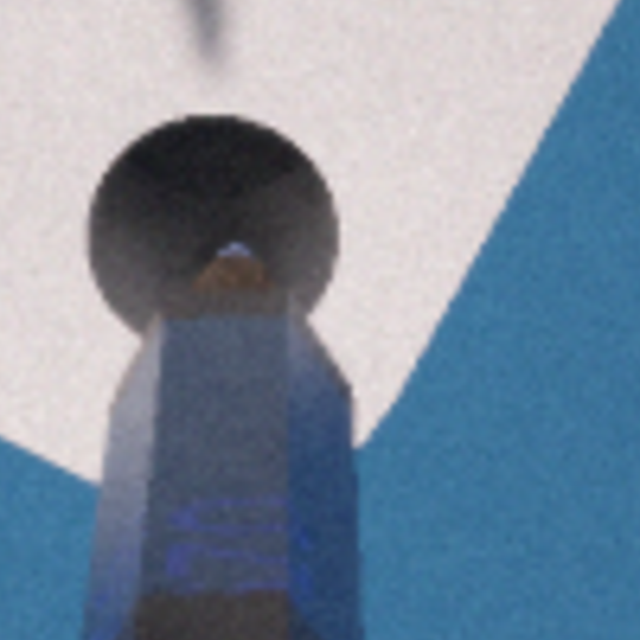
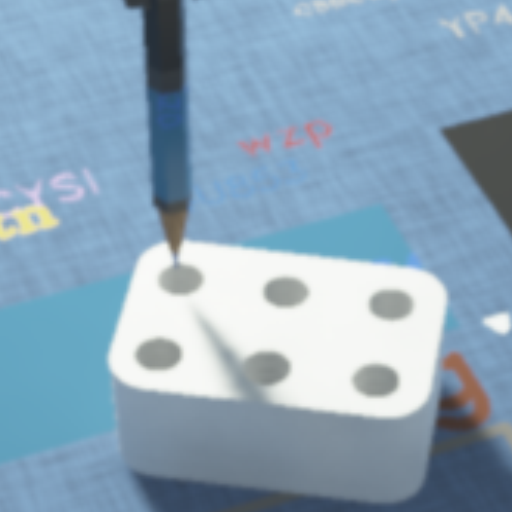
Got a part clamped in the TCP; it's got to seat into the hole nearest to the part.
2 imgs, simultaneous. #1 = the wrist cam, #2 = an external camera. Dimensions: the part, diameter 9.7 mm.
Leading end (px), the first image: [237, 253]
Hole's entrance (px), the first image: [212, 238]
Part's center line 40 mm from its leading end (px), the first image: [225, 550]
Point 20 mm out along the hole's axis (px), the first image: [210, 362]
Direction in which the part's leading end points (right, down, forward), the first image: [0.02, -0.34, 0.94]
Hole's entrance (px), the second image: [180, 279]
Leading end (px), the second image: [175, 266]
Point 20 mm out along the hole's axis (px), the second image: [177, 218]
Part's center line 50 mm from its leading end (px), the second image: [168, 102]
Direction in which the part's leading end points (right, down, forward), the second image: [-0.07, 0.67, 0.74]
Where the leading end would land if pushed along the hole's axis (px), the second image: [176, 282]
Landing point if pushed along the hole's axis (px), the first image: [237, 223]

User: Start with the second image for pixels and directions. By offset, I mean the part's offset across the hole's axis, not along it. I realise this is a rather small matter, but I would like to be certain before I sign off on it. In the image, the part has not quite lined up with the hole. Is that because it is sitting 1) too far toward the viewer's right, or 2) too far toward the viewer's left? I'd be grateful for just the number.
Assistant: 2

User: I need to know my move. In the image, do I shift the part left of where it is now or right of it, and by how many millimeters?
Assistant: Right of it, 1 mm

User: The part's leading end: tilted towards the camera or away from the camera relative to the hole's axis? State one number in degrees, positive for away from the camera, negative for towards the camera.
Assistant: -1

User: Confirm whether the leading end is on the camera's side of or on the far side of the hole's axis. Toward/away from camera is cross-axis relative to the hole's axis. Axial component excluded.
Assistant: Camera's side

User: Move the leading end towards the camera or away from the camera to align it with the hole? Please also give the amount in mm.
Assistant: Away, 1 mm

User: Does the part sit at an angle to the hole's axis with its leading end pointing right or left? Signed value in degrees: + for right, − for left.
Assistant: -1

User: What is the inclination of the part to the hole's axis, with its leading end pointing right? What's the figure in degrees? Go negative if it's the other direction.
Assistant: -1

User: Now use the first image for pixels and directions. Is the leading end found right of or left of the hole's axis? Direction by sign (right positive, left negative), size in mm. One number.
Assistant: 1

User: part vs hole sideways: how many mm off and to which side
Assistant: 1 mm, right
